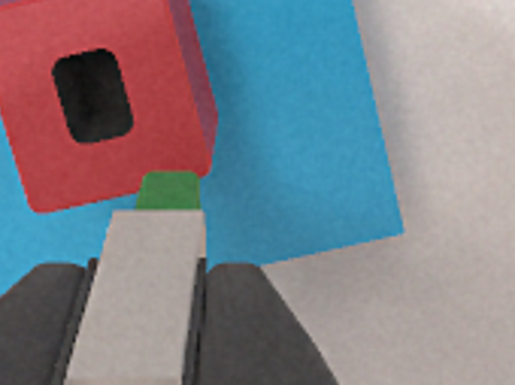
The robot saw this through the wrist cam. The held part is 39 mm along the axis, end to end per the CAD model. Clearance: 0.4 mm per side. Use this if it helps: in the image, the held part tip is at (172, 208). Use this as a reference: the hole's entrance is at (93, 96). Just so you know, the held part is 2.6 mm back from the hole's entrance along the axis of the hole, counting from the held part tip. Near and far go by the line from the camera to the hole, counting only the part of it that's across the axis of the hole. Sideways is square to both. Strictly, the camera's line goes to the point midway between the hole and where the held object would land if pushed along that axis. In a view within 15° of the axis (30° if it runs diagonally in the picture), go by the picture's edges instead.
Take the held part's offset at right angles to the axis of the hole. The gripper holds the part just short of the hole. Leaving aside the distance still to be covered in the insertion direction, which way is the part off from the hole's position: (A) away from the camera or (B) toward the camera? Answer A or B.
A
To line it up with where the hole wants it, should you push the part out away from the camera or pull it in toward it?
Pull in
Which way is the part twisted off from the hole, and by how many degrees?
Clockwise, 13°
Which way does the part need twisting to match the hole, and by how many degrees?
Counterclockwise, 13°
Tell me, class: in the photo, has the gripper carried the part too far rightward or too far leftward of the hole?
It has carried it too far rightward.
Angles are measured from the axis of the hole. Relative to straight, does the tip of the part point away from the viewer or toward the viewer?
toward
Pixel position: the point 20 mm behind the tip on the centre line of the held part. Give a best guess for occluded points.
(152, 311)
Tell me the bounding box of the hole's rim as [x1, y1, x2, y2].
[47, 44, 137, 147]
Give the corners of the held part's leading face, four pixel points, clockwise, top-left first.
(141, 169), (200, 169), (202, 245), (144, 245)
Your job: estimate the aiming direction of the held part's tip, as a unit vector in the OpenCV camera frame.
[0.00, -0.35, 0.94]
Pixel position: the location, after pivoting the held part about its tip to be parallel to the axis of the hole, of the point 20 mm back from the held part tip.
(152, 292)
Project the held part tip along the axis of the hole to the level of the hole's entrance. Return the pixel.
(174, 199)
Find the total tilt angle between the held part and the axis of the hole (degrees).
5
